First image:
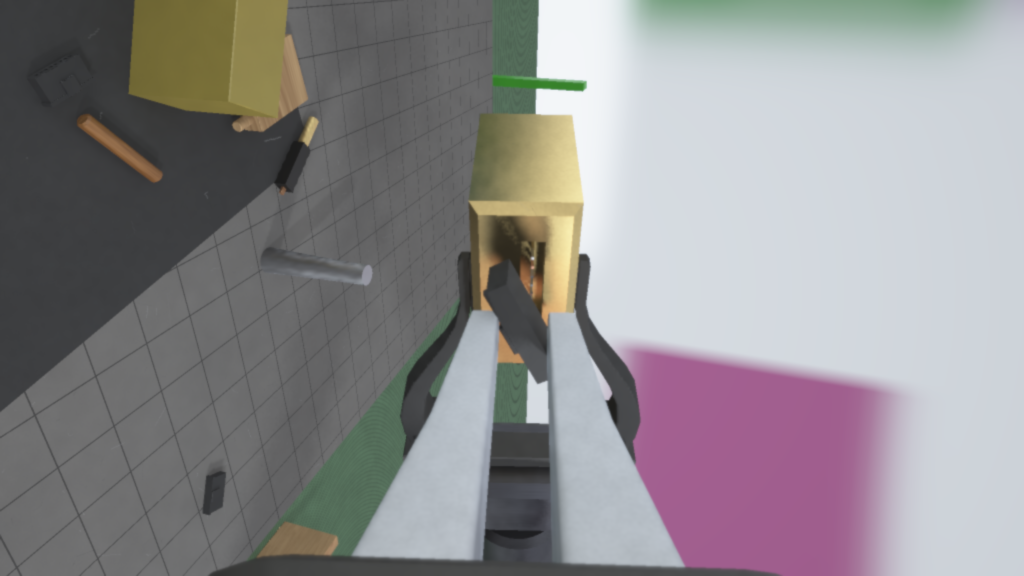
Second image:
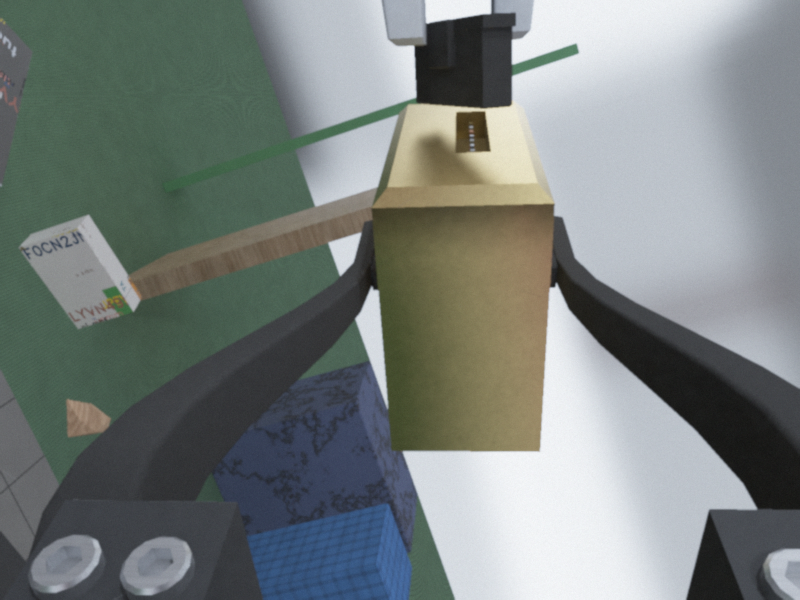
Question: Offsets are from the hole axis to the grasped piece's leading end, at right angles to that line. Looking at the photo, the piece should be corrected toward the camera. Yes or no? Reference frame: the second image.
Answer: No
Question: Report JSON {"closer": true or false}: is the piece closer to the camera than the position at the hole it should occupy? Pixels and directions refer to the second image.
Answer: {"closer": true}
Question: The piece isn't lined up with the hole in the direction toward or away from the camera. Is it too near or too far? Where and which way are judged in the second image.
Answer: Too near
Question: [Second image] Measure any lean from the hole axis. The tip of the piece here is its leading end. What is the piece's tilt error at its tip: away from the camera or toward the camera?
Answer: The tip is off by 10° toward the camera.
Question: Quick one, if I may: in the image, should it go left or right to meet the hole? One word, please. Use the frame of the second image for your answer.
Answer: right
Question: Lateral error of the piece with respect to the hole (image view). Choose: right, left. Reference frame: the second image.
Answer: Left
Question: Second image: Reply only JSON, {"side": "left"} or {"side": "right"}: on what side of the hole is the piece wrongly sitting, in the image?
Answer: {"side": "left"}
